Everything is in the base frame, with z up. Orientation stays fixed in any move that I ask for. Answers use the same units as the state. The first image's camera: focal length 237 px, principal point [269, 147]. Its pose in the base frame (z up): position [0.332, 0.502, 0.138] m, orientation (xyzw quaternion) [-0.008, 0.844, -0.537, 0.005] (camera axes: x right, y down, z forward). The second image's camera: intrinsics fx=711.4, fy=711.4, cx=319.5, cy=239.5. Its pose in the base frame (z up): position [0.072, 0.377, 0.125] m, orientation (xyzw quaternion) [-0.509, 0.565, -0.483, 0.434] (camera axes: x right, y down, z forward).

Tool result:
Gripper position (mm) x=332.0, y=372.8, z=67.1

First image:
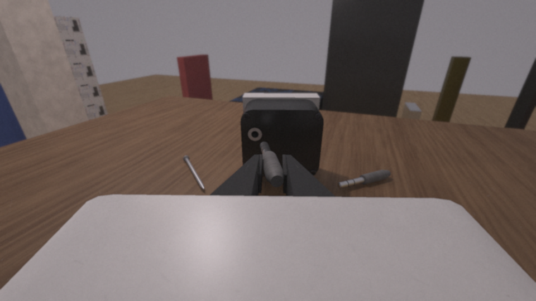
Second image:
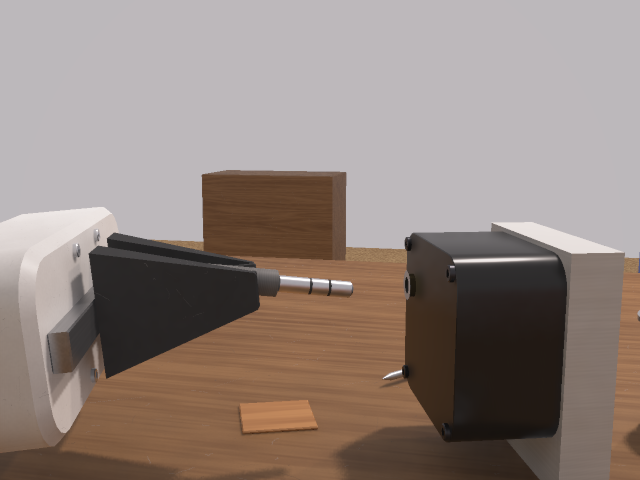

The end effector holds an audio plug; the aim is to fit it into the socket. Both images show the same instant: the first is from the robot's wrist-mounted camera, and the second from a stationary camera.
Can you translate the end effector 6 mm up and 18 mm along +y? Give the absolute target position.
x=332.0, y=390.8, z=73.1
